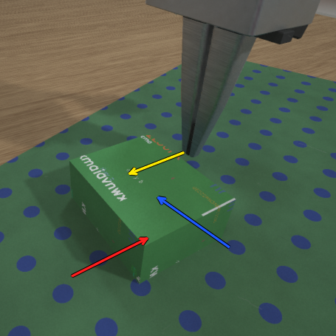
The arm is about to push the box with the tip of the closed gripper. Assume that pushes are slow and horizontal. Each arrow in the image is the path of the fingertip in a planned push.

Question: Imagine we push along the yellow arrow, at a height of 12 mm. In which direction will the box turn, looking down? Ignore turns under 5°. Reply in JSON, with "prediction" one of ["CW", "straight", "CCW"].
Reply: {"prediction": "CCW"}
